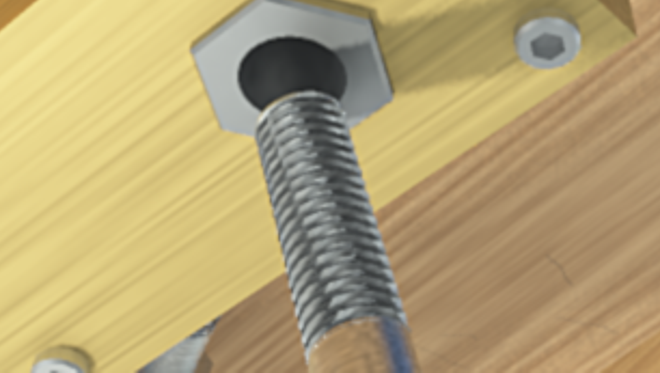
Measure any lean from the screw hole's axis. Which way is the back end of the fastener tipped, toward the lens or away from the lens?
Away from the lens
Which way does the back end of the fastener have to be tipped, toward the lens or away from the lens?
Toward the lens
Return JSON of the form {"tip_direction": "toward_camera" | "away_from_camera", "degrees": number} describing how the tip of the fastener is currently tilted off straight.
{"tip_direction": "toward_camera", "degrees": 4}
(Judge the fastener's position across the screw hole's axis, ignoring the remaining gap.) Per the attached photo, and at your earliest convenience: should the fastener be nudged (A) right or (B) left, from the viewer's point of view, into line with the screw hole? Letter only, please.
B
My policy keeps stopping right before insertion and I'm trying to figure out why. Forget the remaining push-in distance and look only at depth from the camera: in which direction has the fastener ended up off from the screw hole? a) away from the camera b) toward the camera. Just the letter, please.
a
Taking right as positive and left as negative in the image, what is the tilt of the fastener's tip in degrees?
-16°
